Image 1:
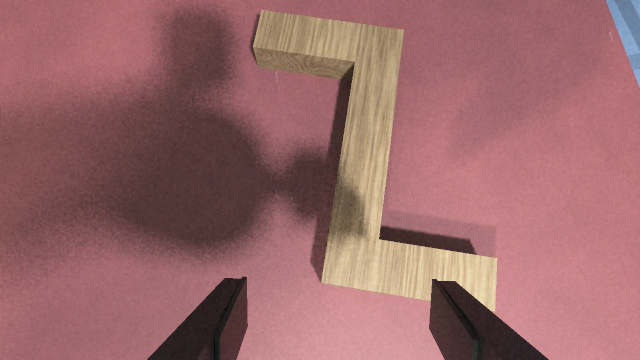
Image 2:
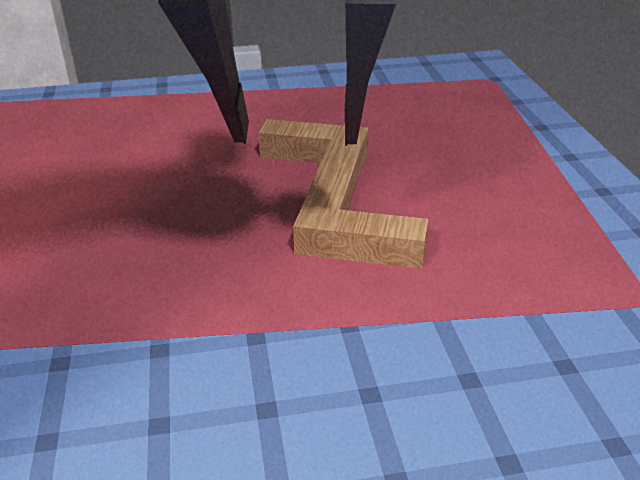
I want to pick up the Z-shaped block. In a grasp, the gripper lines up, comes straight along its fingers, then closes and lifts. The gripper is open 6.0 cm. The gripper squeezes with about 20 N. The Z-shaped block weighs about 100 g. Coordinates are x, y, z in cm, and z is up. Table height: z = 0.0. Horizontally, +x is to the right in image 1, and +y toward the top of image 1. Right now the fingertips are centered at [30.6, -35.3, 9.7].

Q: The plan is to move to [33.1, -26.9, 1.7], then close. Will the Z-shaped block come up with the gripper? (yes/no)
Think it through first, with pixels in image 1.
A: Open fingertips: [320, 145] and [424, 147]
Their height above the table: 1.7 cm
Way in: clear.
The fingers overlap it by 1.1 cm from their tips.
Width at the pads: 2.9 cm
Once gripped, the pads press on it about 5° from head-on.
Weight: about 100 g
Center of mass: [363, 151]
The pads can hold that.
Answer: yes
